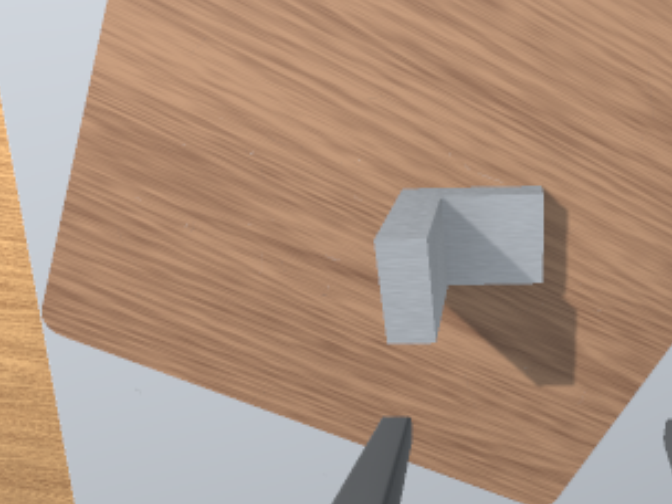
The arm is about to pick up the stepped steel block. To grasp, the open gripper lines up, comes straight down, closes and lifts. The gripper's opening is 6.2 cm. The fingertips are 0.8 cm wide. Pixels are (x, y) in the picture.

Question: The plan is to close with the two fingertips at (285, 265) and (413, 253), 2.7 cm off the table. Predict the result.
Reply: A finger hits the stepped steel block on the way in.
